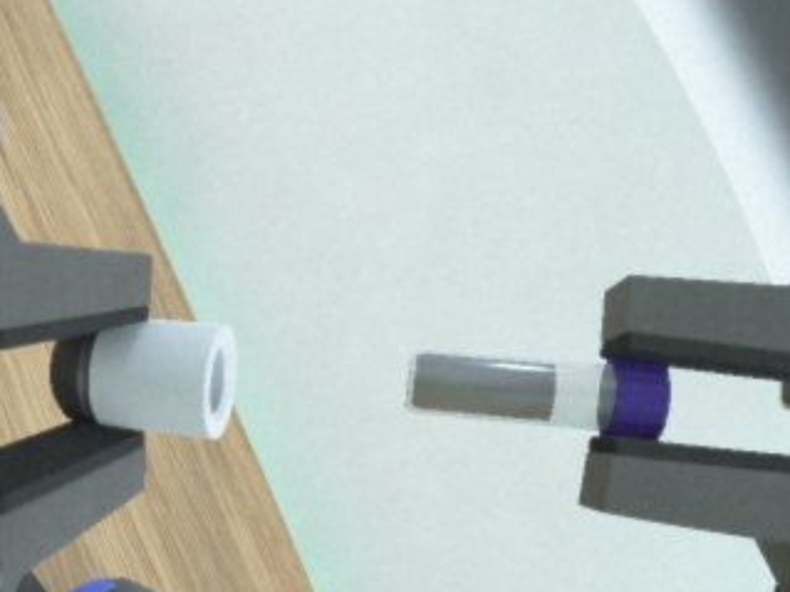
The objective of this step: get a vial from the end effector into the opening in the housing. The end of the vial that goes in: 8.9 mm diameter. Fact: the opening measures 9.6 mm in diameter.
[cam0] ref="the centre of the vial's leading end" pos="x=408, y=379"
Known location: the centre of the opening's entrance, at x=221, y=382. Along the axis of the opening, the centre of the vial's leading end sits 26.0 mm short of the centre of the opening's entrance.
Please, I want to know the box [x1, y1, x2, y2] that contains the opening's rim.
[211, 348, 230, 415]

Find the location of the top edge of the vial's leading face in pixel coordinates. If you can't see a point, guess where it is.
x=411, y=350

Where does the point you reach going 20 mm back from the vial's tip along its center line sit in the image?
x=550, y=392

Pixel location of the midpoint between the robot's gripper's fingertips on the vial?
x=607, y=394

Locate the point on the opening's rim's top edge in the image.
x=224, y=348

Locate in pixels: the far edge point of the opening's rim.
x=229, y=382

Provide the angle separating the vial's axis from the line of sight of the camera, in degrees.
89°

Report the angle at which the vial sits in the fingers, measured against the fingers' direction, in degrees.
4°

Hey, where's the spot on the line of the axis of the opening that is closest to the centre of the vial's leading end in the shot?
x=406, y=397

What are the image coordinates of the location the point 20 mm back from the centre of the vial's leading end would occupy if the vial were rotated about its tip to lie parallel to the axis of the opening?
x=550, y=387

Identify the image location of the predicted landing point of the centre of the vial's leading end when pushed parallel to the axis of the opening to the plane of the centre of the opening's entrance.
x=226, y=365

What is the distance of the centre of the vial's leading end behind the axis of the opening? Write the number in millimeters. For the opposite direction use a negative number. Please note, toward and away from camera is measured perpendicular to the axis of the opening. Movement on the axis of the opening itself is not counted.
1.9

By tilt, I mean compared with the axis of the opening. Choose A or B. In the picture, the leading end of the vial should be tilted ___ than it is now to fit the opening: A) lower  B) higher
A

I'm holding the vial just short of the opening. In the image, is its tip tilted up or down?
Up

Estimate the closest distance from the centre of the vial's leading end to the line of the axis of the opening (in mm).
3.1 mm
